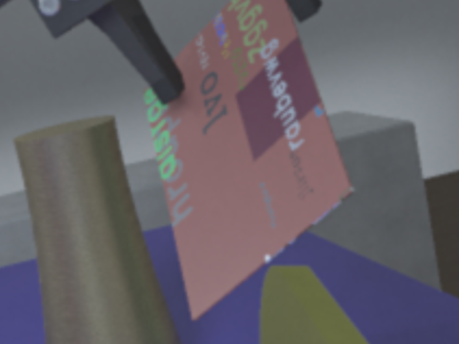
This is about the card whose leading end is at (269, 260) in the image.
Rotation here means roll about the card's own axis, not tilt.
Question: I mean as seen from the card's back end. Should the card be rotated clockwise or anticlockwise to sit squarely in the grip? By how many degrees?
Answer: Anticlockwise, 17°
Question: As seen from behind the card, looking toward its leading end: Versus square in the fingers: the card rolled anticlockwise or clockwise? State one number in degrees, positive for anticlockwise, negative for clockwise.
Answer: -17
